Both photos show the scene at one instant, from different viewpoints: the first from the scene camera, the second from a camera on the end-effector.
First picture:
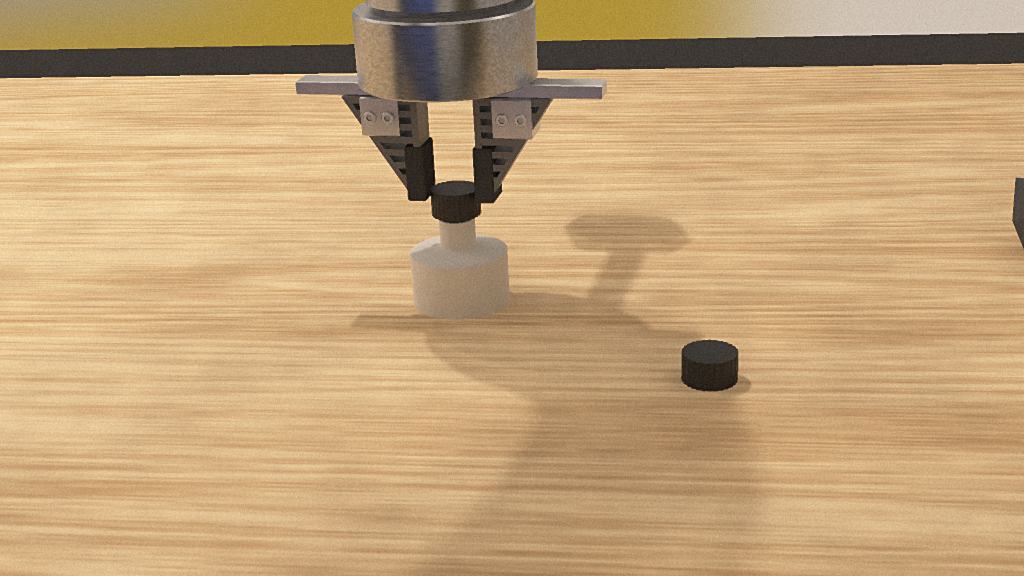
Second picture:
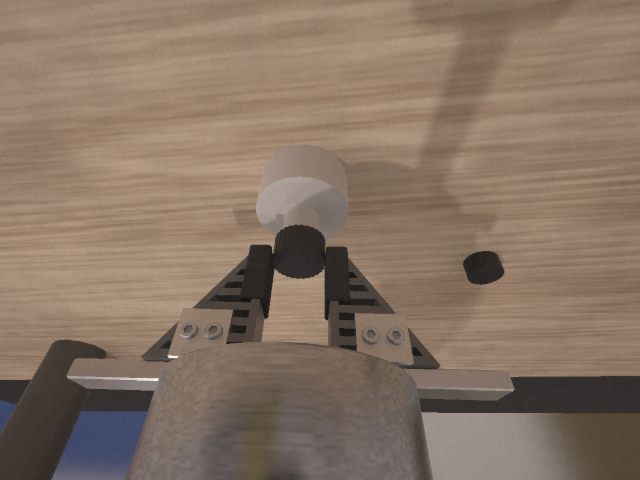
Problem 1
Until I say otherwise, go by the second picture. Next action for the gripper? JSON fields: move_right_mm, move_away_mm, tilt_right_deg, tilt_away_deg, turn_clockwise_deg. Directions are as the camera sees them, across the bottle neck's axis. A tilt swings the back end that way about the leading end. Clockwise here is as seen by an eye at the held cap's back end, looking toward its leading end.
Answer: {"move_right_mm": 0.0, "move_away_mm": 0.1, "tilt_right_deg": 0, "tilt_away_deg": 0, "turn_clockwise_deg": 0}
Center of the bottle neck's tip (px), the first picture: [456, 217]
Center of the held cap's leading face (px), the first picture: [456, 213]
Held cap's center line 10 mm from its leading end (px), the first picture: [455, 191]
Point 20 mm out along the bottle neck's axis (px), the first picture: [454, 173]
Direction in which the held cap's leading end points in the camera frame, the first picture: [0.04, 0.93, 0.38]
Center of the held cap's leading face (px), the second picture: [300, 241]
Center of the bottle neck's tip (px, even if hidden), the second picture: [300, 239]
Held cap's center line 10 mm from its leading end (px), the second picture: [299, 260]
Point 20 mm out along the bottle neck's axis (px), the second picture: [297, 277]
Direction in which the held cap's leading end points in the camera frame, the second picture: [0.02, -0.76, 0.65]
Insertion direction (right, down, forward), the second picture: [0.02, -0.76, 0.65]
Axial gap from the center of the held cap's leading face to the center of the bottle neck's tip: 1.6 mm
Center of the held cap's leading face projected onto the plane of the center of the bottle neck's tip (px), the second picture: [300, 239]
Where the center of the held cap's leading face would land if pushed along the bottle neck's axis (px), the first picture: [456, 217]
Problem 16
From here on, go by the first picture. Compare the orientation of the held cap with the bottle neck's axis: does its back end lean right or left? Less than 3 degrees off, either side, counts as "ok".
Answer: ok
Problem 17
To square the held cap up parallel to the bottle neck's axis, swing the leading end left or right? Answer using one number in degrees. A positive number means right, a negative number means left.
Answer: +0.3
